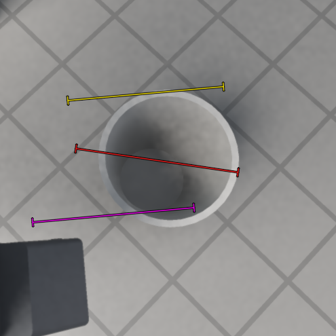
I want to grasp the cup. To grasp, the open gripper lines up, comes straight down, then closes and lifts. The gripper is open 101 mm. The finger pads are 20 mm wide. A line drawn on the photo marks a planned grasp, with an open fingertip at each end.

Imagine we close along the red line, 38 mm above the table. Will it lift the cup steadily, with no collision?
Yes.
